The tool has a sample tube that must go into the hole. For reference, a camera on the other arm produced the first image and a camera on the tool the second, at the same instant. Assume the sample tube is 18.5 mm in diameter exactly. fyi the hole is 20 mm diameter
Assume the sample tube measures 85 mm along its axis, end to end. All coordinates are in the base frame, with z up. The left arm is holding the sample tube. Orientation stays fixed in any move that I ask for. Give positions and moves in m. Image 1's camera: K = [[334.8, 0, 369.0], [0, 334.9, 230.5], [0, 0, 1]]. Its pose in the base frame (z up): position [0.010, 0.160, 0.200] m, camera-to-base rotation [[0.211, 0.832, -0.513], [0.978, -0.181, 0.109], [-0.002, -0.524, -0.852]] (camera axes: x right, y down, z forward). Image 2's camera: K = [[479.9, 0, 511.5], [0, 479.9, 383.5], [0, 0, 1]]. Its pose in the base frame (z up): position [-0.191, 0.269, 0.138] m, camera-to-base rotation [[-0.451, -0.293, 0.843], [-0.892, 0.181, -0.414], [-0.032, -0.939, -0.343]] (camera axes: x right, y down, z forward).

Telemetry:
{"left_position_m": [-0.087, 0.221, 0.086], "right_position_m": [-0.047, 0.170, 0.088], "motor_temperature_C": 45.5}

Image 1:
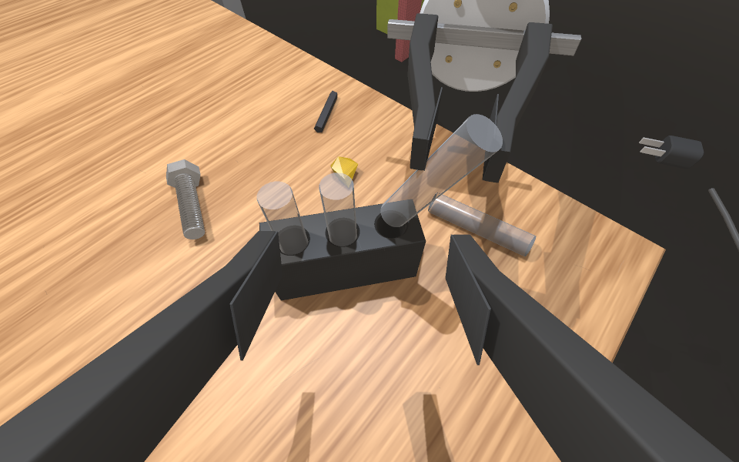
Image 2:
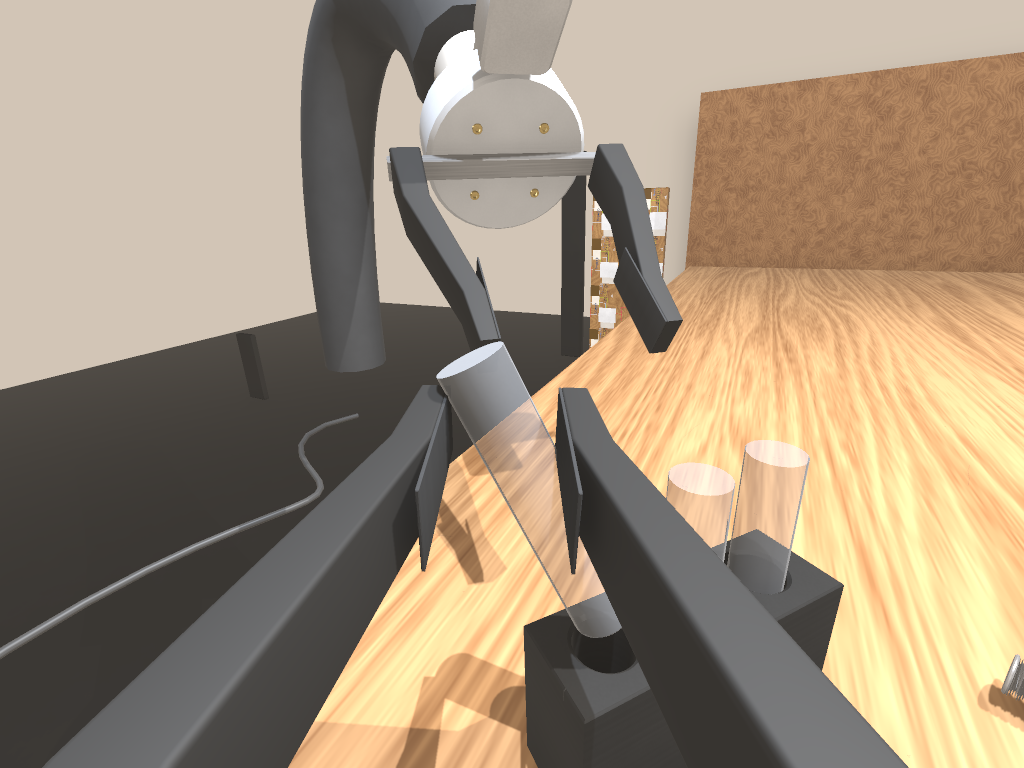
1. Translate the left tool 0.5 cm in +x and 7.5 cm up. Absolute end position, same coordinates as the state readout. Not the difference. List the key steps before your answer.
Now at [-0.087, 0.221, 0.086]
Move by [0.005, 0.000, 0.075]
x: -0.087 + 0.005 = -0.082
y: 0.221 + 0.000 = 0.221
z: 0.086 + 0.075 = 0.161
Answer: [-0.082, 0.221, 0.161]
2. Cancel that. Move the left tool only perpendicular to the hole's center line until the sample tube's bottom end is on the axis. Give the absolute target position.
[-0.087, 0.220, 0.086]
